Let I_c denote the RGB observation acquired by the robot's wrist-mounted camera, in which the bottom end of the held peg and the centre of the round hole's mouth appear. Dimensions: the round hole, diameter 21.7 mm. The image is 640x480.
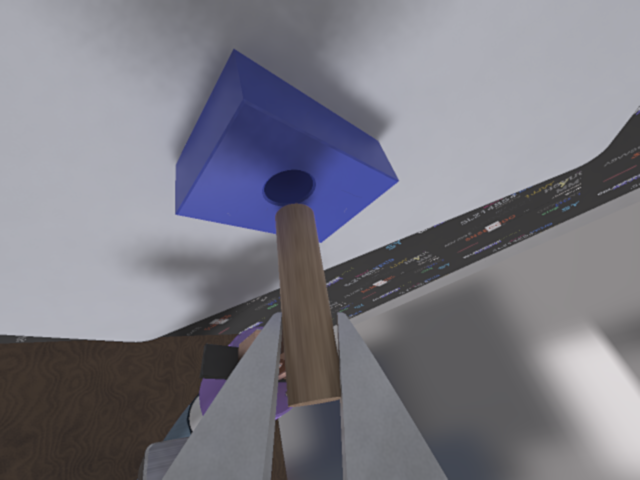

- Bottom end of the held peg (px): (294, 216)
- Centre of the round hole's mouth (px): (289, 189)
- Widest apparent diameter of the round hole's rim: 50 px
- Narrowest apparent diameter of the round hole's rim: 32 px
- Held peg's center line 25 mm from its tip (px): (300, 265)
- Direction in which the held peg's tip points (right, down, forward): [-0.14, -0.81, 0.56]
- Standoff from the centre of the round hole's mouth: 7 mm
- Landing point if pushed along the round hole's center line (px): (291, 203)
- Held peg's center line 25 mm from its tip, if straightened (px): (307, 265)
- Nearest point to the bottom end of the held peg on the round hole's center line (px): (292, 202)

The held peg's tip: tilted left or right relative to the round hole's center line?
Right

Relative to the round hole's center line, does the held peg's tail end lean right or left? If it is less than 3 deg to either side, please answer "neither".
Left

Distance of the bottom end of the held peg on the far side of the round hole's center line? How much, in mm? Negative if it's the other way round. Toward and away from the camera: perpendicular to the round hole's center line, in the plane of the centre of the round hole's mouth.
+10

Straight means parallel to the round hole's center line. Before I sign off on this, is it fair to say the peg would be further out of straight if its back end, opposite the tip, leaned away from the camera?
No

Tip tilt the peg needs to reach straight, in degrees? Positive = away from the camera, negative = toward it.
-5°
